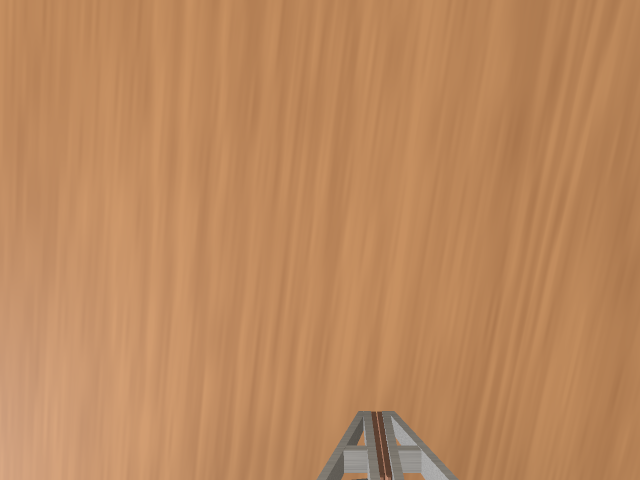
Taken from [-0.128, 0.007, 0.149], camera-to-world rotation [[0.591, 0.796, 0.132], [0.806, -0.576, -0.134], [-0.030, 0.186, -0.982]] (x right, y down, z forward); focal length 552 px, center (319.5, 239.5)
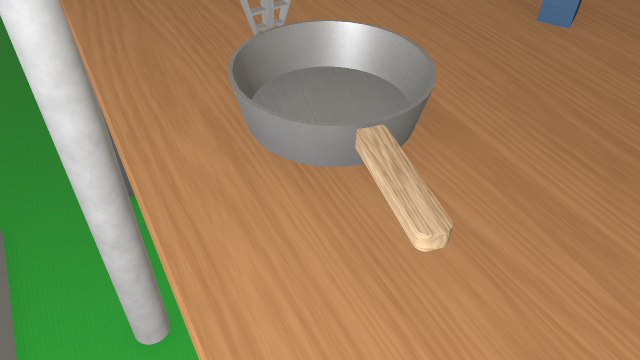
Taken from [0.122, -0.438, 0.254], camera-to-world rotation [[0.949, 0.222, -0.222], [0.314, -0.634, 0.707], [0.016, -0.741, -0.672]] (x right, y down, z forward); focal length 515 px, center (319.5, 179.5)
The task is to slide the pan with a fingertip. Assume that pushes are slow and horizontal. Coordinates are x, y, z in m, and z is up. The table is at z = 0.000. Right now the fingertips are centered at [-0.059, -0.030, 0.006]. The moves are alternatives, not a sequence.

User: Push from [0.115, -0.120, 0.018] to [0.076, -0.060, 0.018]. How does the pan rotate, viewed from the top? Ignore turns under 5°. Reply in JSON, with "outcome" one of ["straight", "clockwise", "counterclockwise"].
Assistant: {"outcome": "counterclockwise"}

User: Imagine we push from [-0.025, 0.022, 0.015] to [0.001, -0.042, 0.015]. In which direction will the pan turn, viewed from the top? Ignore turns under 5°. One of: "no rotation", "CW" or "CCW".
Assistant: no rotation

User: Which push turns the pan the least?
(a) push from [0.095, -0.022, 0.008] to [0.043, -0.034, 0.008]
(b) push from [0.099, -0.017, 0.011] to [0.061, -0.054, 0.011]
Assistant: (b)

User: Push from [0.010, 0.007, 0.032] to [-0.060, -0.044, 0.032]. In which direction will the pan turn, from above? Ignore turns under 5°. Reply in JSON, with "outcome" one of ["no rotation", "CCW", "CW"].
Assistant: {"outcome": "CCW"}

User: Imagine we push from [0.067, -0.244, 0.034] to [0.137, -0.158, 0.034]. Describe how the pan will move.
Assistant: It slides, and turns counterclockwise by about 25° (seen from above).
